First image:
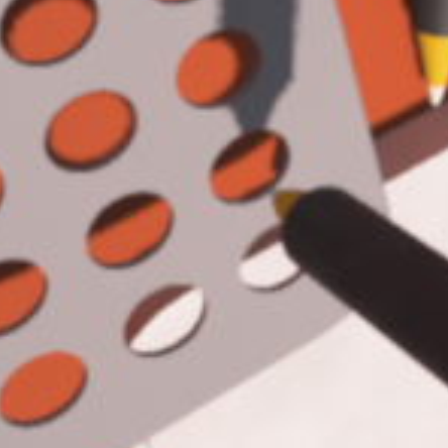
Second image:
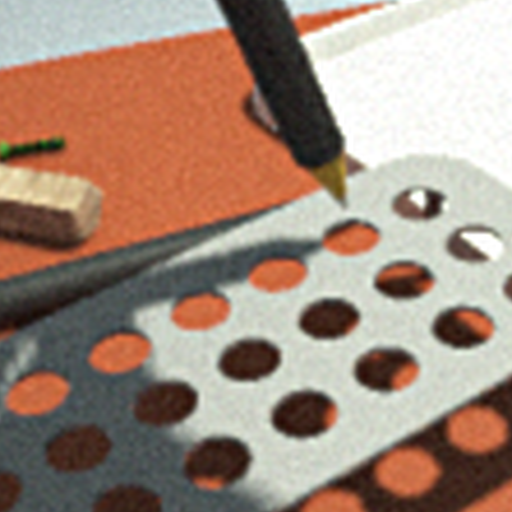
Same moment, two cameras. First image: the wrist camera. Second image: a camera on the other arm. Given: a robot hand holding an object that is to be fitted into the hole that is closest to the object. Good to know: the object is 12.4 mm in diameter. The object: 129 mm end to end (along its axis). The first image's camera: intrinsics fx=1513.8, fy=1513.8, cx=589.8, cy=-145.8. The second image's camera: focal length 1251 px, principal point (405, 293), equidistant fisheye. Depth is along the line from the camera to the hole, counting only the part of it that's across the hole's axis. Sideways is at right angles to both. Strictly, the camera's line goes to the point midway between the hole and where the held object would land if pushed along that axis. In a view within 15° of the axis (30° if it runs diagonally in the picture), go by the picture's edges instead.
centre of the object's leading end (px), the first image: (272, 192)
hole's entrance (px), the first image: (250, 167)
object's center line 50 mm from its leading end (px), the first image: (425, 303)
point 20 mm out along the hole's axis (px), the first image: (306, 238)
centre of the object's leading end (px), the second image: (346, 207)
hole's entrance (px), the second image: (350, 237)
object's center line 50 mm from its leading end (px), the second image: (265, 33)
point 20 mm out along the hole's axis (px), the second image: (345, 163)
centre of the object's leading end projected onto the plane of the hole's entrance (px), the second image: (348, 238)
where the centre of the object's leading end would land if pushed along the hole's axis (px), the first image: (250, 164)
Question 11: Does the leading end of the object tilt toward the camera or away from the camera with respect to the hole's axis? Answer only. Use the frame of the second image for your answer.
away
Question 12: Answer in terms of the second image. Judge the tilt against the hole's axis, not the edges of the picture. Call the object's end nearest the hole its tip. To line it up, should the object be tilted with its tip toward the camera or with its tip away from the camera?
Tilt it 7.2° with its tip toward the camera.
